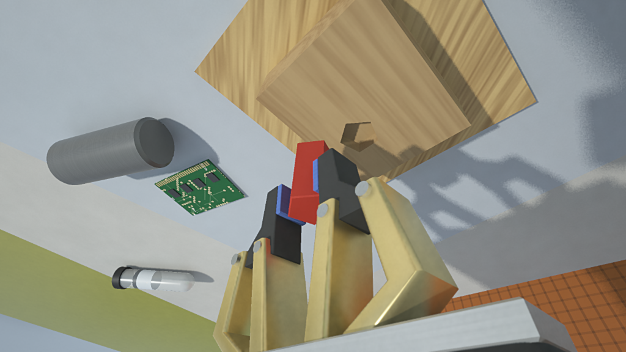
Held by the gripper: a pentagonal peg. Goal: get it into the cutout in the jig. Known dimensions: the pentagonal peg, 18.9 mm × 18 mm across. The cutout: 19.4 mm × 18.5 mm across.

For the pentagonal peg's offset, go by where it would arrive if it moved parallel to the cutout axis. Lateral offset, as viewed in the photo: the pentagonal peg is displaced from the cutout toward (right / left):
Left
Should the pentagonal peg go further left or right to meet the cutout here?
right
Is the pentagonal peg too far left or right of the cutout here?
left
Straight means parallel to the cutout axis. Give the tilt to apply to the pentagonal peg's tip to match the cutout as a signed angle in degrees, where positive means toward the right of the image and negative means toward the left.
+3°
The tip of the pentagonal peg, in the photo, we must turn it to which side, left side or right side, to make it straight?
right
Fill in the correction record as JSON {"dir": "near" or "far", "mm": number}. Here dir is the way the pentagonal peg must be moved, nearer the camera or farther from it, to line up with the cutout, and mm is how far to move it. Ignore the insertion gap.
{"dir": "far", "mm": 4.1}
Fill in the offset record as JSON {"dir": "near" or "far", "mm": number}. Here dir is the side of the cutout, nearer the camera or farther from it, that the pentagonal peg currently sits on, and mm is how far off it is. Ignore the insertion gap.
{"dir": "near", "mm": 4.1}
